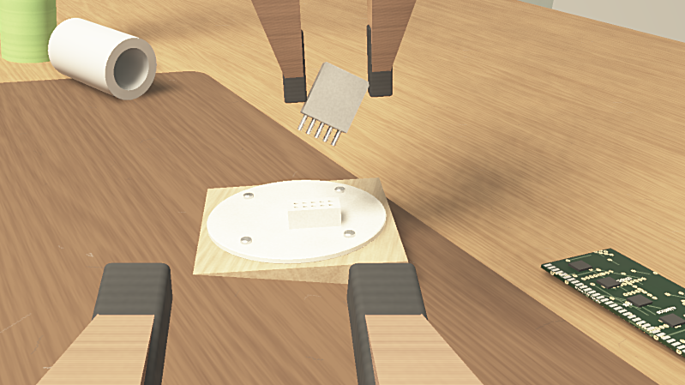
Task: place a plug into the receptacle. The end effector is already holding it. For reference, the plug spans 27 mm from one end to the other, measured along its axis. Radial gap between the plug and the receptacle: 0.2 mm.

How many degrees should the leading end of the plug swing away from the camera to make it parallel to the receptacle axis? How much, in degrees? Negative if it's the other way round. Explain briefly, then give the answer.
If it were straight, the plug would be seen about 70° from end-on
It's seen about 91° from end-on
Its rear end leans 91 - 70 = 21° away from the camera, so its leading end points toward the camera
Answer: 21

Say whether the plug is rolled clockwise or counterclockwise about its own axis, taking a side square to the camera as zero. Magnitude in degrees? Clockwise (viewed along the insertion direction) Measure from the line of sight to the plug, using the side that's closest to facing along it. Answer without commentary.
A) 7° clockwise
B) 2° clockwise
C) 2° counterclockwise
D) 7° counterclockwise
D

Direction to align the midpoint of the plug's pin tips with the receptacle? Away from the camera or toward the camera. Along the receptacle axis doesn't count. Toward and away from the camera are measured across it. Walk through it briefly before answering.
Leading end at (315, 137), receptacle at (313, 203)
Gap along the axis ≈ 32.3 mm
Pushed straight in, it lands at (319, 215)
Its miss has a component of 11.4 px toward the camera
Scale that way ≈ 1.07 px/mm
Offset = 11.4 / 1.07 = 10.7 mm
Answer: away
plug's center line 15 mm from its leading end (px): (332, 101)
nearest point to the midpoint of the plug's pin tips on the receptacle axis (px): (309, 128)
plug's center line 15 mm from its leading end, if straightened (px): (314, 99)
